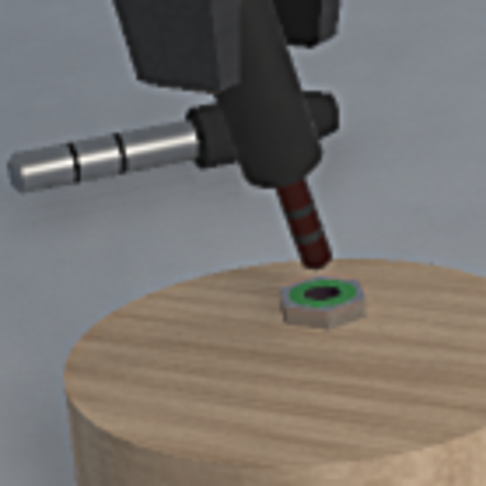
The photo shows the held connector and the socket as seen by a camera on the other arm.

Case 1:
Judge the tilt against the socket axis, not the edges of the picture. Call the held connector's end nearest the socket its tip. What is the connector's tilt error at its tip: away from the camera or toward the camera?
The tip is off by 16.7° away from the camera.
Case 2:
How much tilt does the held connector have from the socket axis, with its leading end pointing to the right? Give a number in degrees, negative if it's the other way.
12.6
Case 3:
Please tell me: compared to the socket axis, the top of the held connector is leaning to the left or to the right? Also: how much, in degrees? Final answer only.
12.6° left
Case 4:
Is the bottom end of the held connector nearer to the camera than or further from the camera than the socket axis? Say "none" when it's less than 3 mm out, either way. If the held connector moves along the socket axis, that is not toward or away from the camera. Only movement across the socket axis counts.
none
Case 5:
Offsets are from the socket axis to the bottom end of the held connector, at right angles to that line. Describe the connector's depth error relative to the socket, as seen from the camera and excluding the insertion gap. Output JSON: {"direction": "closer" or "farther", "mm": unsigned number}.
{"direction": "closer", "mm": 2}
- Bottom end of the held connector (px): (318, 262)
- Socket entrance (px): (322, 293)
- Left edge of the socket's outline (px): (303, 294)
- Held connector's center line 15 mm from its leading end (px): (279, 154)
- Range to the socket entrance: 23.5 cm
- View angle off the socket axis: 67.5°
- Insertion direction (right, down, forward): [0.08, 0.91, 0.41]
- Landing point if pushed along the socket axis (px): (320, 301)
